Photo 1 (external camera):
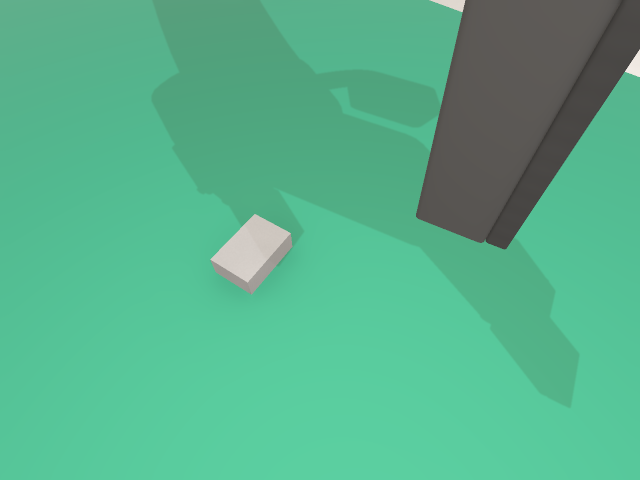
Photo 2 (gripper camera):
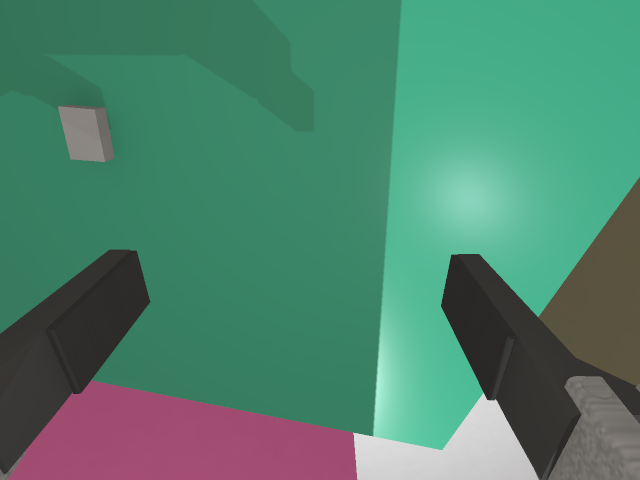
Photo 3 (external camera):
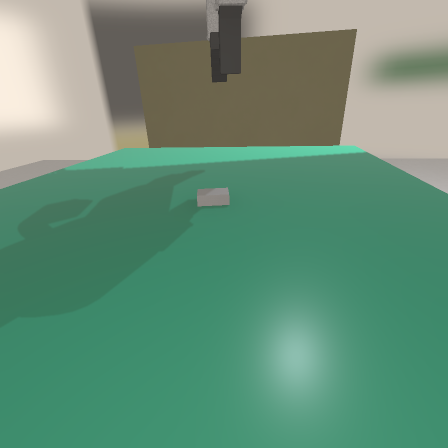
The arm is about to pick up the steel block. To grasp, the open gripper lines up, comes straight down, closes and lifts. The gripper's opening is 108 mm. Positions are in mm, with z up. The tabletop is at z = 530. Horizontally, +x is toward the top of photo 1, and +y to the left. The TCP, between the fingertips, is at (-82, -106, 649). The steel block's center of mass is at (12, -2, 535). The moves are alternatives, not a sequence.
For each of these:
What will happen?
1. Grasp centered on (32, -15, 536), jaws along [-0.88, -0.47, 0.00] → A finger catches its edge, and pushes it aside.
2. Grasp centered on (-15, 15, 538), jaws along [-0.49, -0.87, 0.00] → The fingers miss it, and close on air.
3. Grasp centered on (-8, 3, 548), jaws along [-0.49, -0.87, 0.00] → The fingers miss it, and close on air.
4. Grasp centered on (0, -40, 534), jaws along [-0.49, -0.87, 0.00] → It's held firmly, and lifts cleanly.
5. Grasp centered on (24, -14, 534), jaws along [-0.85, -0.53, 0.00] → It's held firmly, and lifts cleanly.
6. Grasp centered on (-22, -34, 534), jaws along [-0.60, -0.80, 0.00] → A finger hits the steel block on the way in.
